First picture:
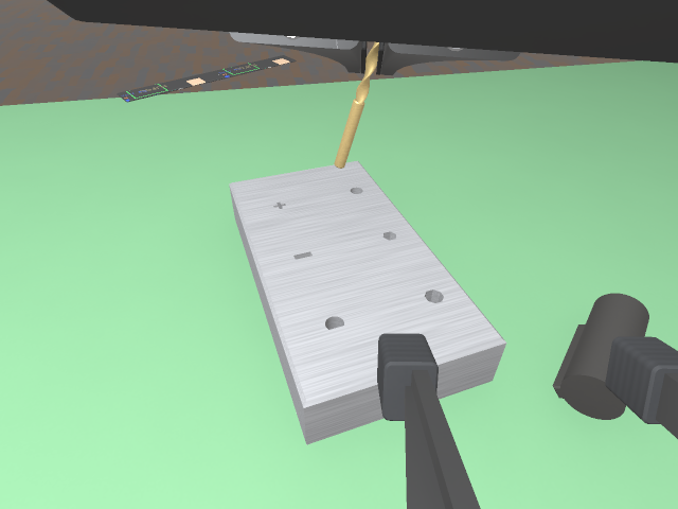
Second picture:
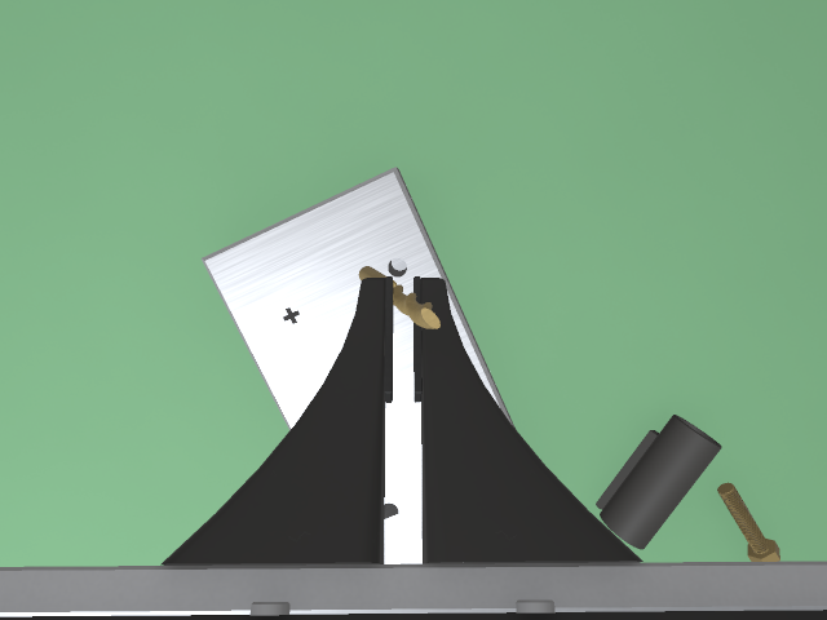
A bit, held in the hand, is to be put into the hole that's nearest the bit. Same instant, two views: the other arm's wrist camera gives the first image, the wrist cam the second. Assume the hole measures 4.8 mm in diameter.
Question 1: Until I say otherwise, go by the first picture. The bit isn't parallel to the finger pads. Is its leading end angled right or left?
left
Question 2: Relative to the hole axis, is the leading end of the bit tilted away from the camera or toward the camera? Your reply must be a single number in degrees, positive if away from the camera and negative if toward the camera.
0.5
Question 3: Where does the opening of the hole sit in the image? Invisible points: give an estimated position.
[356, 190]
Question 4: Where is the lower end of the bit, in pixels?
[339, 165]
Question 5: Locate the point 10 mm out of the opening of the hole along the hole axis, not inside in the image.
[357, 167]
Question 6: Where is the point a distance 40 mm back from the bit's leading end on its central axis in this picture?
[373, 57]
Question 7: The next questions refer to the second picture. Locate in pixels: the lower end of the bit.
[367, 274]
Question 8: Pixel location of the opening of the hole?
[397, 267]
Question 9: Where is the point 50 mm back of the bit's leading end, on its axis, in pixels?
[419, 310]
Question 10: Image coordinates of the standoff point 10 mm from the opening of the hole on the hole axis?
[395, 272]
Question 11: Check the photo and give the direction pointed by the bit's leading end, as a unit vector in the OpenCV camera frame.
[-0.24, -0.17, 0.96]
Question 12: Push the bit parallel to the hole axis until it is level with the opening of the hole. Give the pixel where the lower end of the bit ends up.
[371, 269]
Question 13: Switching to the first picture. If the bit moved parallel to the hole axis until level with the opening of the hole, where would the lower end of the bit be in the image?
[339, 190]
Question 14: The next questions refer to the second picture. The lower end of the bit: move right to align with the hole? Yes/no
yes
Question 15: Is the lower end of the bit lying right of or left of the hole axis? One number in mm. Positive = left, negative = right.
6.7
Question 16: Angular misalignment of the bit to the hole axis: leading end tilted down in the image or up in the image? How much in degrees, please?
down, 0.3°
